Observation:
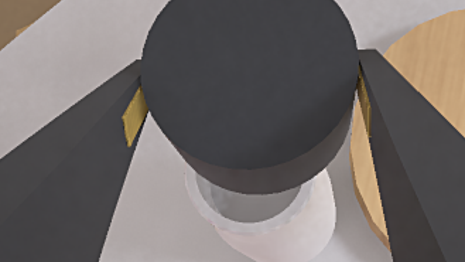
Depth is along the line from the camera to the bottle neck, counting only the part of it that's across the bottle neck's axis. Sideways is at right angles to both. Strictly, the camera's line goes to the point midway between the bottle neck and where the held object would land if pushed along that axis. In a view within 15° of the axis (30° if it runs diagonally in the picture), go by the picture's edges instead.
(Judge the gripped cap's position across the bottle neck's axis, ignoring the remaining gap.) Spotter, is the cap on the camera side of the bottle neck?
No
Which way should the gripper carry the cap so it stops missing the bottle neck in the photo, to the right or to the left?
It should carry it to the left.
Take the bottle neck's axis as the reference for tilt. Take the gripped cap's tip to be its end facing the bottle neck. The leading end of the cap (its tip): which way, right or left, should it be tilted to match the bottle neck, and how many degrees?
Right, 2.7°
